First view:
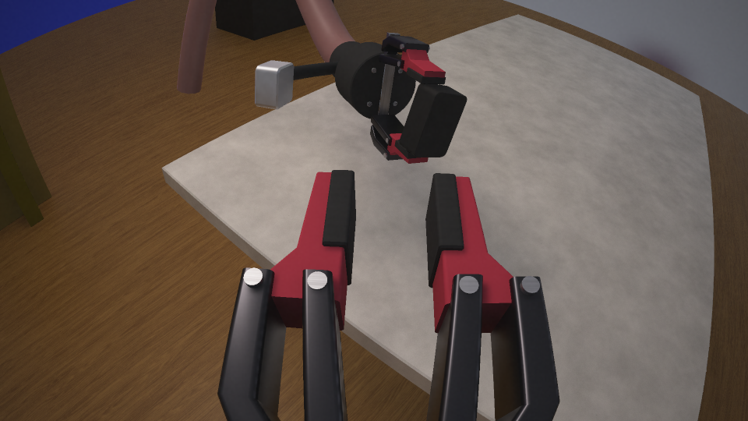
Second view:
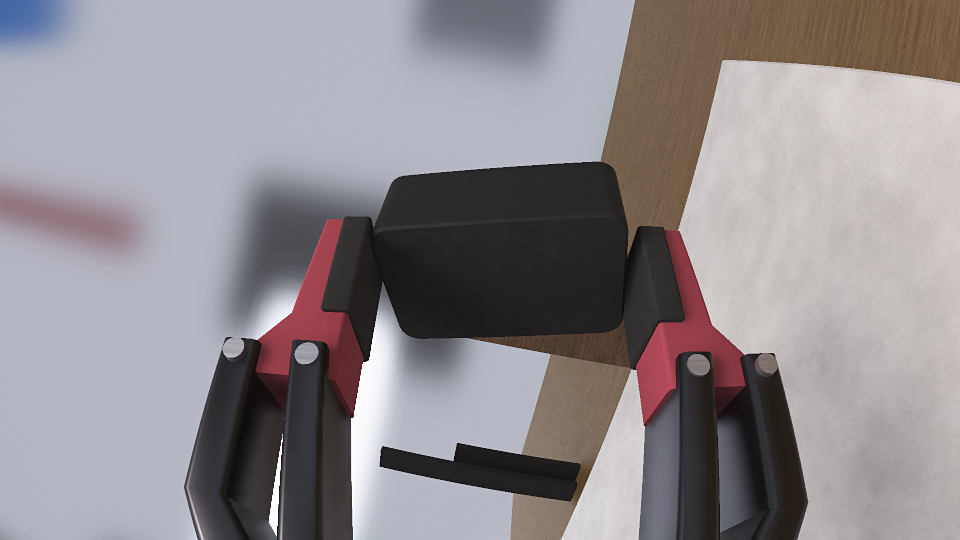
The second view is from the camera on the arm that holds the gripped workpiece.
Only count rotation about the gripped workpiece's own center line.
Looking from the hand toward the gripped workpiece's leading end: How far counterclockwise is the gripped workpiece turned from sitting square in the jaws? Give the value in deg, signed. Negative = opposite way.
9

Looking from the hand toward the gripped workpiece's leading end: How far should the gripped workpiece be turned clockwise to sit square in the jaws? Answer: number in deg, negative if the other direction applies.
9

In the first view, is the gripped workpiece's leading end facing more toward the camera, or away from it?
Toward

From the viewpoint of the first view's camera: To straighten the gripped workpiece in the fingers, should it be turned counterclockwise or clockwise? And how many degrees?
Counterclockwise, 9°

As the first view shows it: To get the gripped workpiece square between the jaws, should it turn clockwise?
No
